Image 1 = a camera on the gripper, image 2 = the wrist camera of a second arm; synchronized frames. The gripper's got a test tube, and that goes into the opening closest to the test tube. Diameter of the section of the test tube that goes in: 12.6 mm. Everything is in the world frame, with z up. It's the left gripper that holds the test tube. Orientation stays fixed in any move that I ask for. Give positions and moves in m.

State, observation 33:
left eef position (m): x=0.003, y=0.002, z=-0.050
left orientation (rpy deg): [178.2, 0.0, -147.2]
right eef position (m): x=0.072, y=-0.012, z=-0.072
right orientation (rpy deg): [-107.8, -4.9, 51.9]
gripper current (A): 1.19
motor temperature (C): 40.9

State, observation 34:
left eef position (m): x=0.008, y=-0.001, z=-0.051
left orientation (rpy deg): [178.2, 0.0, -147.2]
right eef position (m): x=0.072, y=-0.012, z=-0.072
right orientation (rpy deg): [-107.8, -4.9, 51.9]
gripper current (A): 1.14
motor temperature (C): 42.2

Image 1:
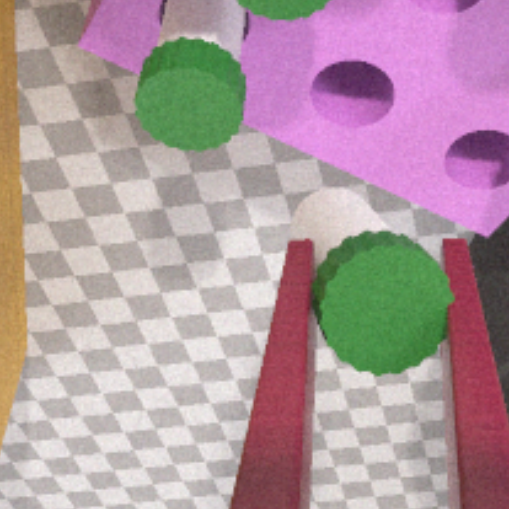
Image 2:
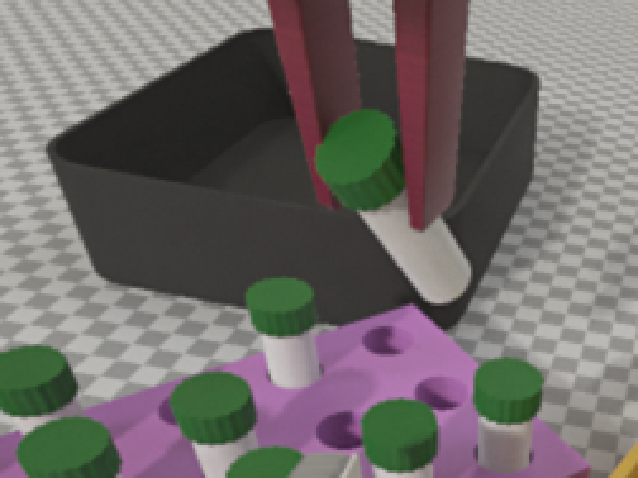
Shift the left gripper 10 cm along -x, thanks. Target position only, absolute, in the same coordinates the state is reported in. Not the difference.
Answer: x=-0.092, y=-0.001, z=-0.051

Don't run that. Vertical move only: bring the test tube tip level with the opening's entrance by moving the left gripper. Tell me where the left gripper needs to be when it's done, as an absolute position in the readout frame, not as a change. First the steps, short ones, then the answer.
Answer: Now at x=0.008, y=-0.001, z=-0.051
Move by x=0.000, y=0.000, z=-0.034
x: 0.008 + 0.000 = 0.008
y: -0.001 + 0.000 = -0.001
z: -0.051 - 0.034 = -0.085
Answer: x=0.008, y=-0.001, z=-0.085

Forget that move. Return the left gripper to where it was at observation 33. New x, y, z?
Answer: x=0.003, y=0.002, z=-0.050
